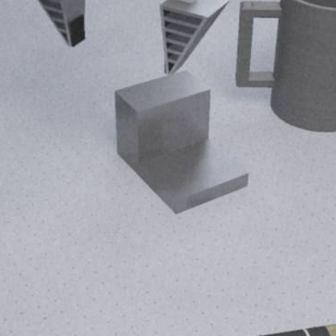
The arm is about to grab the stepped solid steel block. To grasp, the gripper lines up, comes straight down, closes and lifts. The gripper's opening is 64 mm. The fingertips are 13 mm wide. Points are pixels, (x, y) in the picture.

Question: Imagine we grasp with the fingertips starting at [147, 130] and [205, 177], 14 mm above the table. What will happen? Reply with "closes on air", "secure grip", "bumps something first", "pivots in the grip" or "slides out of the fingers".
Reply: bumps something first
